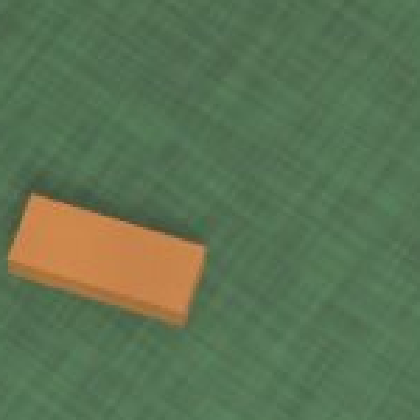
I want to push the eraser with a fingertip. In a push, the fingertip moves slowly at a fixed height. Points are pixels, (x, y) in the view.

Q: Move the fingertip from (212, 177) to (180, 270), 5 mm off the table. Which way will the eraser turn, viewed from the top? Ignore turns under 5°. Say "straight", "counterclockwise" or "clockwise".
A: clockwise
